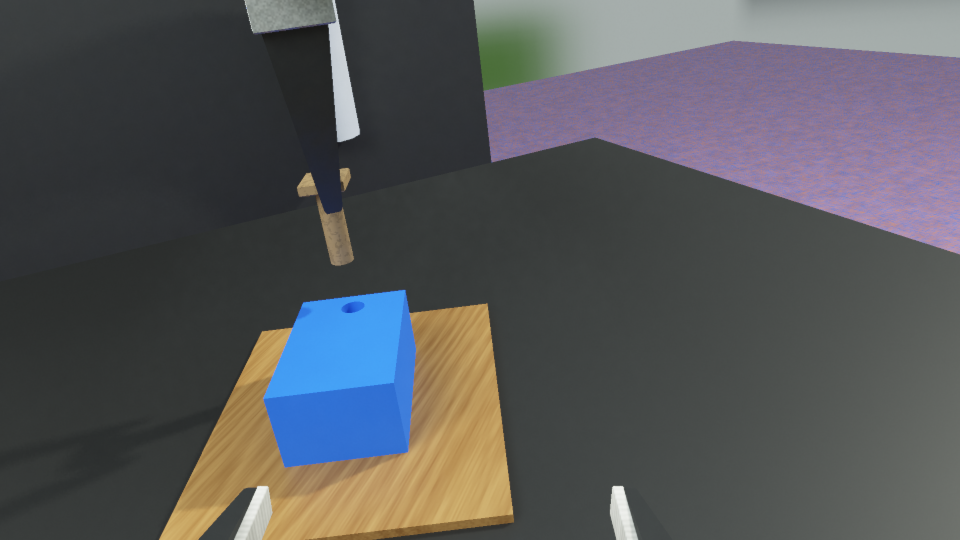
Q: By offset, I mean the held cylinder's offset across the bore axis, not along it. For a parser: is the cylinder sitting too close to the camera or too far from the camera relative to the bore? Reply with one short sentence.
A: It is too far from the camera.
